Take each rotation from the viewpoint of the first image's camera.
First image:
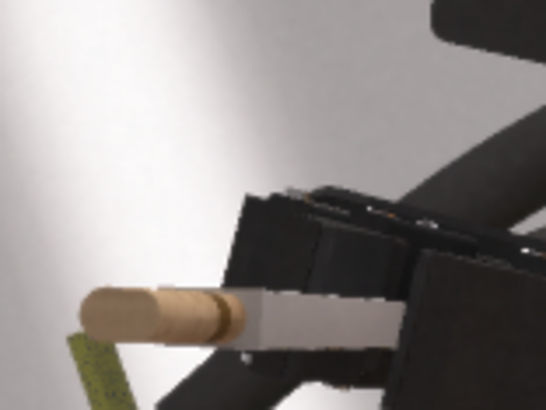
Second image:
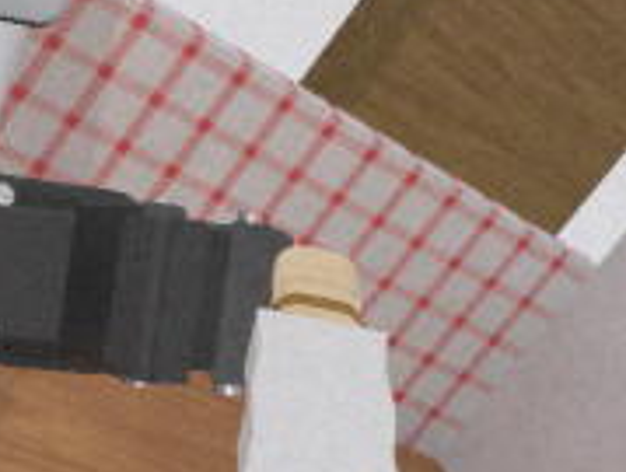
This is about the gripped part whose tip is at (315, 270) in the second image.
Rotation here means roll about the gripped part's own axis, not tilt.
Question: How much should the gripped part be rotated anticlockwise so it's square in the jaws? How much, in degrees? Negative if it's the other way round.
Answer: -13
